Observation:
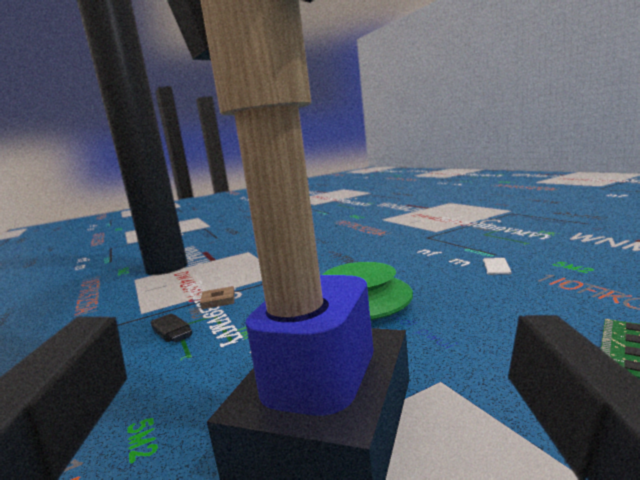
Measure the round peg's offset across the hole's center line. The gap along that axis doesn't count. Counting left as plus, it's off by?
0.8 mm
